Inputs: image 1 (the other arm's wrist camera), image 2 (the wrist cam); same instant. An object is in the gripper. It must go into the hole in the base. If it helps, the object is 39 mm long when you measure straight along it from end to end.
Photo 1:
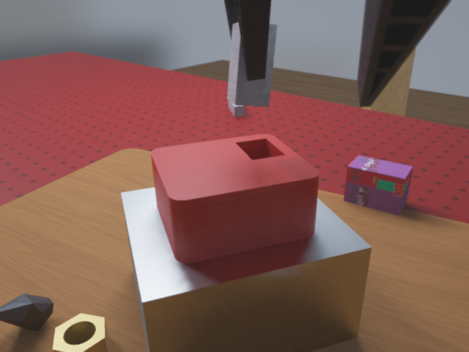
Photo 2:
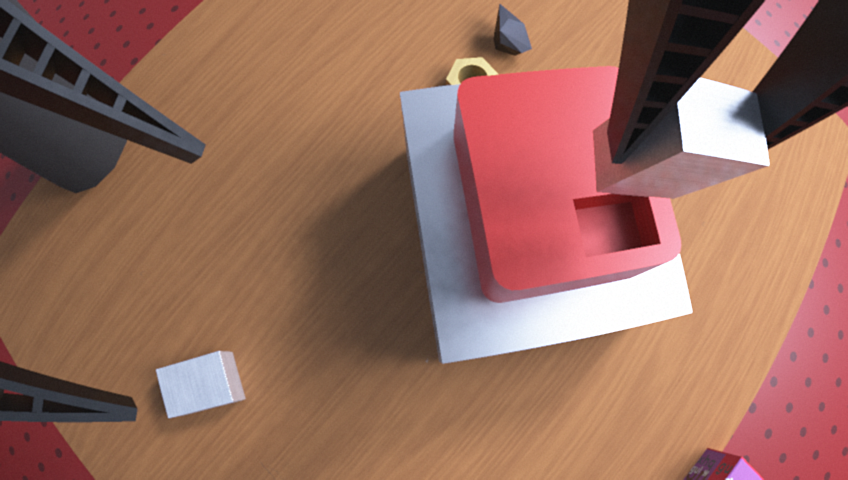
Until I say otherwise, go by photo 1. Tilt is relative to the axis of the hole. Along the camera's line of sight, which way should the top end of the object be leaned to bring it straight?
Toward the camera

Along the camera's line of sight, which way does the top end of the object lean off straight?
Away from the camera

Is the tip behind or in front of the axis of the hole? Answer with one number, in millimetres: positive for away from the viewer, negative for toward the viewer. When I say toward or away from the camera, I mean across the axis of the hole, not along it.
-6.7
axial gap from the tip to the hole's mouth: 28.4 mm
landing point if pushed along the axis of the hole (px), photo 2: [601, 197]
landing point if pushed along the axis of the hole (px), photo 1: [247, 153]

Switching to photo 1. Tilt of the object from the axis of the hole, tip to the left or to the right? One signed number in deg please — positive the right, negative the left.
-5
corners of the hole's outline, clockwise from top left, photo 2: [572, 199], [646, 188], [661, 244], [586, 257]
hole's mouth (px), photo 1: [259, 148]
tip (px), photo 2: [634, 165]
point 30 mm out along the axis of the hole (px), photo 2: [656, 191]
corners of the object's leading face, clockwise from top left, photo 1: [227, 99], [257, 100], [268, 107], [234, 105]
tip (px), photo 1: [247, 103]
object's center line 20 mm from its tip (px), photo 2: [675, 144]
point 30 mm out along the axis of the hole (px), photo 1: [260, 96]

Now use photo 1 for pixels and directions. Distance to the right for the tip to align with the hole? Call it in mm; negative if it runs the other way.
6.9

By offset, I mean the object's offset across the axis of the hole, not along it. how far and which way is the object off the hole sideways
6.9 mm left
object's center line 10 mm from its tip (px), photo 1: [248, 83]

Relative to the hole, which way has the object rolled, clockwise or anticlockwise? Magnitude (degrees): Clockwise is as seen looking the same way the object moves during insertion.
clockwise, 9°
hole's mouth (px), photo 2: [618, 221]

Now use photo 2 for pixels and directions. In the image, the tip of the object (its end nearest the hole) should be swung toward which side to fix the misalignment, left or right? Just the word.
right

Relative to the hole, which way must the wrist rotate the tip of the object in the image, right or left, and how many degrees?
Right, 8 degrees

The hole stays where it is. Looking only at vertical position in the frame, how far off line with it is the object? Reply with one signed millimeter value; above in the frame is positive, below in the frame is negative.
+8.2 mm

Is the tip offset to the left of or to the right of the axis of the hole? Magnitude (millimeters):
left, 5.0 mm
